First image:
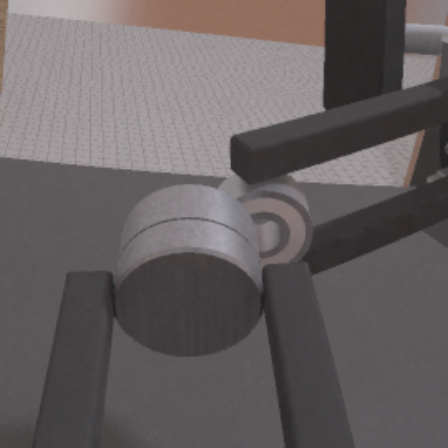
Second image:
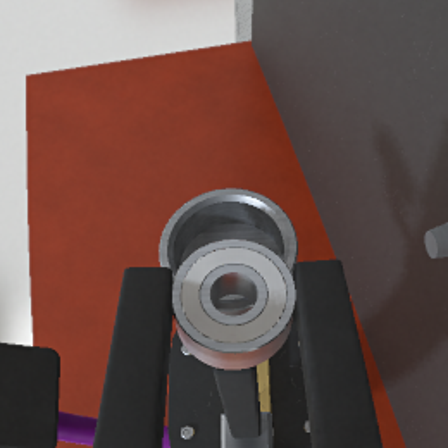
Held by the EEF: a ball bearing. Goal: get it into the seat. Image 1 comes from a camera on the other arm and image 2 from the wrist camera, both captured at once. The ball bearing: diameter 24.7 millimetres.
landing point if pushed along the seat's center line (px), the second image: (234, 317)
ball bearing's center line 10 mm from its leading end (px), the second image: (233, 297)
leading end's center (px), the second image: (233, 314)
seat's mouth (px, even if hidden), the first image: (189, 239)
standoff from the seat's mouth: 2 mm
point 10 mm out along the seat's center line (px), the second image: (224, 226)
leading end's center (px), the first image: (261, 235)
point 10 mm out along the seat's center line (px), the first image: (189, 215)

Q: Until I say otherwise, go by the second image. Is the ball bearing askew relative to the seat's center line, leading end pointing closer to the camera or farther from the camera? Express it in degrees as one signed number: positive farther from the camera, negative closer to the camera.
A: +1.0

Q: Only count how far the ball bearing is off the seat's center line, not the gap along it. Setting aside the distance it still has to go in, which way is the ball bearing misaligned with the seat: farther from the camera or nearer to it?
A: Nearer

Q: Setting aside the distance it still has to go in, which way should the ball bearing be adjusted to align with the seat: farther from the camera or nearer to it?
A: Farther
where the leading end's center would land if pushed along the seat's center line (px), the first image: (262, 240)
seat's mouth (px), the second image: (227, 246)
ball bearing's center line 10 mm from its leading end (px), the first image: (258, 214)

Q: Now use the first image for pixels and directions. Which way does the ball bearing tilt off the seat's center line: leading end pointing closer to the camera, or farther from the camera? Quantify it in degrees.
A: 3.2° closer
